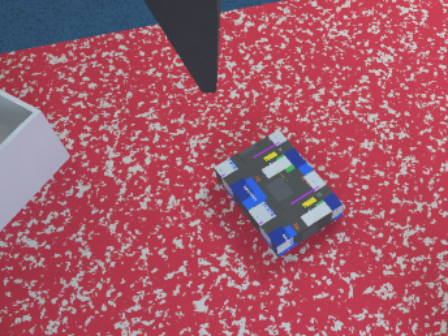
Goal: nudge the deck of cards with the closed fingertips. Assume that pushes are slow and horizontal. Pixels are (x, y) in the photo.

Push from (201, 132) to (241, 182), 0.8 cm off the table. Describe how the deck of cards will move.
It slides, and turns counterclockwise by about 10° (seen from above).
